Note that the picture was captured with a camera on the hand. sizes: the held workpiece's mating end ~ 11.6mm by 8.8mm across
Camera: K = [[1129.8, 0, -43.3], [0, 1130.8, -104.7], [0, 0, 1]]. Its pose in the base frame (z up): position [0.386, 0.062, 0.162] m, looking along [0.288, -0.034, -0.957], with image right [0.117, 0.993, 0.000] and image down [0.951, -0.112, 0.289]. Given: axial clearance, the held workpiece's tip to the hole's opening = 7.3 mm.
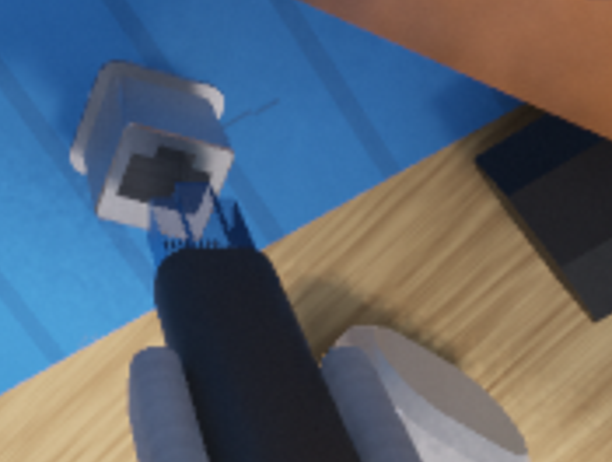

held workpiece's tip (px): (190, 216)
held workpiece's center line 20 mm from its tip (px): (222, 309)
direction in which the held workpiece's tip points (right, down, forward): [0.00, -0.29, 0.96]
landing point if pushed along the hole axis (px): (180, 188)
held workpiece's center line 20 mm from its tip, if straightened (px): (222, 309)

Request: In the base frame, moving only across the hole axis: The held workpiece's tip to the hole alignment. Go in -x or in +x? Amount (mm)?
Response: -x, 0.9 mm

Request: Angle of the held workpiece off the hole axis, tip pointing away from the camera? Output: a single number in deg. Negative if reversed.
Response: 0

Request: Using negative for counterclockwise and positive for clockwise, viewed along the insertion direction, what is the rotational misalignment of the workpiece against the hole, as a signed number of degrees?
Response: -16°

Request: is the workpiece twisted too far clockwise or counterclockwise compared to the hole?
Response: counterclockwise

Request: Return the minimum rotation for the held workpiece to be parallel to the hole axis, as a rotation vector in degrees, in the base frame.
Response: [0, 0, 0]

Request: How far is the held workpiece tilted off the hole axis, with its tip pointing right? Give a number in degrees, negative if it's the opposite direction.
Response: 0

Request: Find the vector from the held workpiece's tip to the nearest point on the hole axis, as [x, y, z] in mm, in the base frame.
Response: [-0.9, -2.2, 0.0]

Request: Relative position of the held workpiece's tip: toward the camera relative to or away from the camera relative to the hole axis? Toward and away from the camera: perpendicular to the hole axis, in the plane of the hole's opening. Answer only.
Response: away

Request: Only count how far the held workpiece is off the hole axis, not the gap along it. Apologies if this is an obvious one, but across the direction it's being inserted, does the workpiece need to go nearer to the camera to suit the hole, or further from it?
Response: nearer
